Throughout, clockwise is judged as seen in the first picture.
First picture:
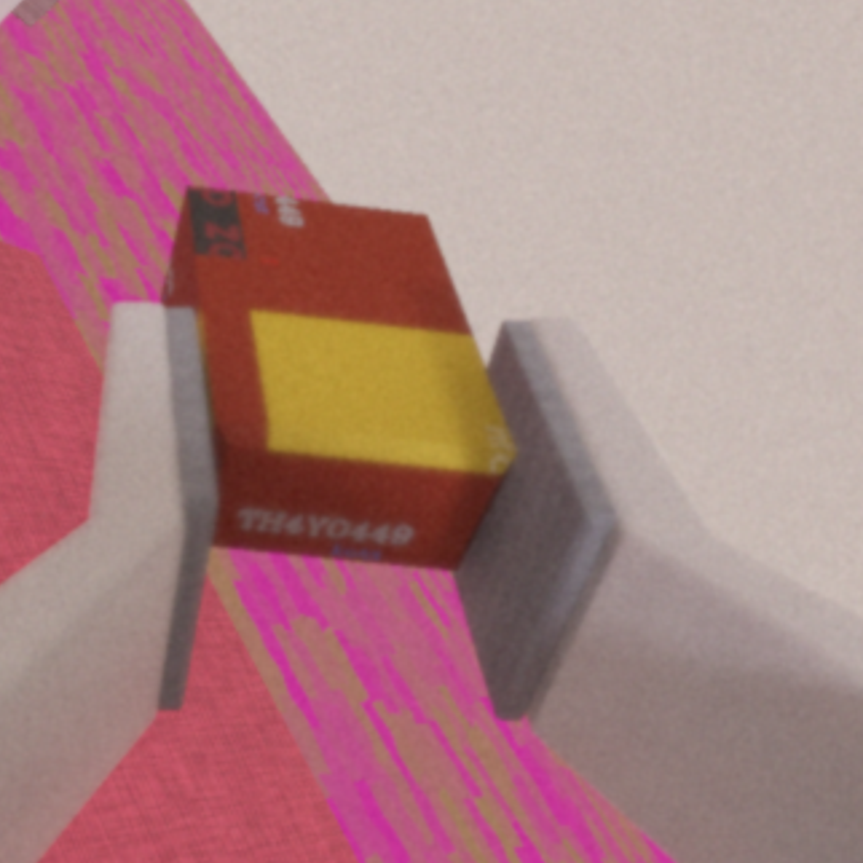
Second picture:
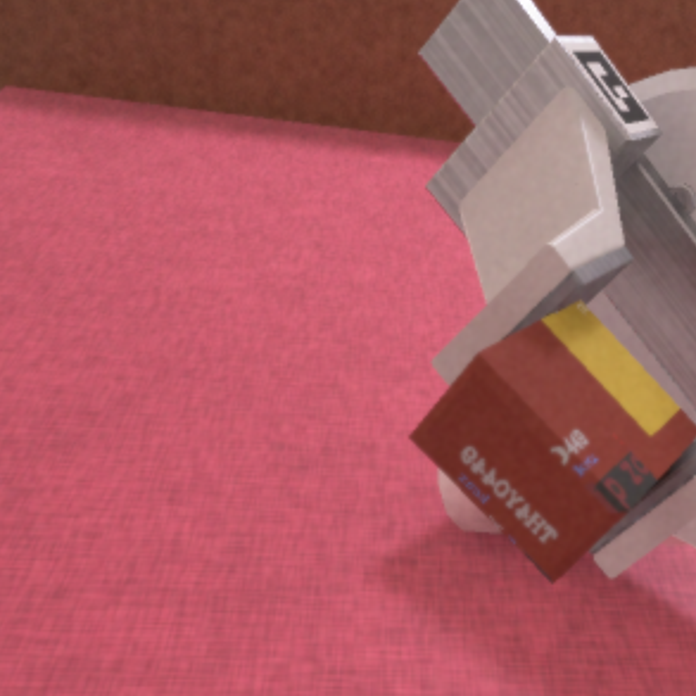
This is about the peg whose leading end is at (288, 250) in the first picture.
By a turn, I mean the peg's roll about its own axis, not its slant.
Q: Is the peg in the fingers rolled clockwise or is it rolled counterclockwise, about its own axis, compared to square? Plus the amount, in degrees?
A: 5 degrees clockwise
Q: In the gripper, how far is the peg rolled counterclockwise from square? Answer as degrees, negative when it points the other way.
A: -5
